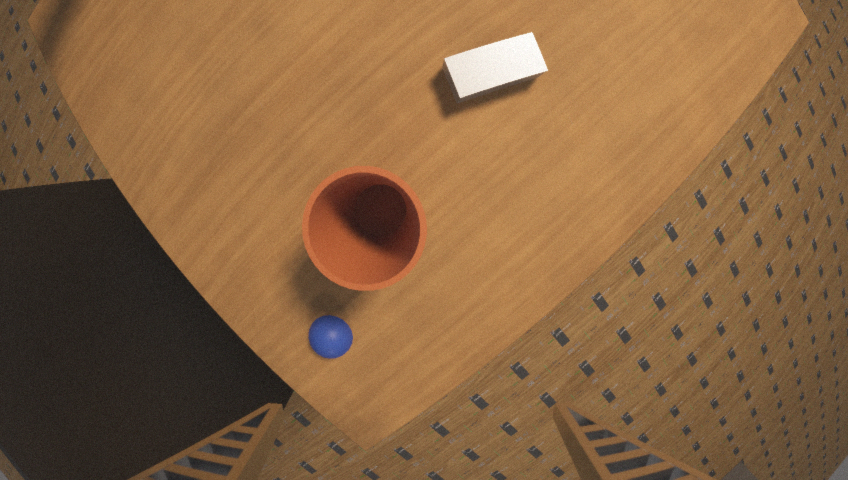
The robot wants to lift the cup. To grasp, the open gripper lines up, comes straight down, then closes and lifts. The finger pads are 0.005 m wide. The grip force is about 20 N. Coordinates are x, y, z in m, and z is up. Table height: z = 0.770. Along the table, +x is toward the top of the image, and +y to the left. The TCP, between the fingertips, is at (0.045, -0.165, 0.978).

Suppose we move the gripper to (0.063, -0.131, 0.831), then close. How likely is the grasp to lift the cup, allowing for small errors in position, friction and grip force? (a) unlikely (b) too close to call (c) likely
b

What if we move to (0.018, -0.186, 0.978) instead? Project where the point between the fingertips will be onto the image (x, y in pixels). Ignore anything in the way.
(480, 479)

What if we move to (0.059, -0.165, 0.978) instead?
(418, 377)
